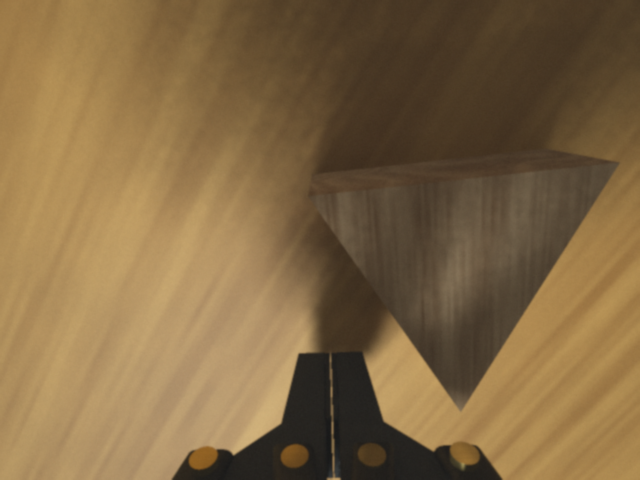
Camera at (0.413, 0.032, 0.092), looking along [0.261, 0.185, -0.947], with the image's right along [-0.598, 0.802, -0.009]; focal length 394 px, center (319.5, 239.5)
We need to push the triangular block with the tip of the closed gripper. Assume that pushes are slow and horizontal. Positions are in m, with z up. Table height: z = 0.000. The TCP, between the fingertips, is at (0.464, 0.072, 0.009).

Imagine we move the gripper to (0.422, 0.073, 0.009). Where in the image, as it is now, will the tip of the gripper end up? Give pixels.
(447, 257)

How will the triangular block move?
It slides, and turns counterclockwise by about 35° (seen from above).
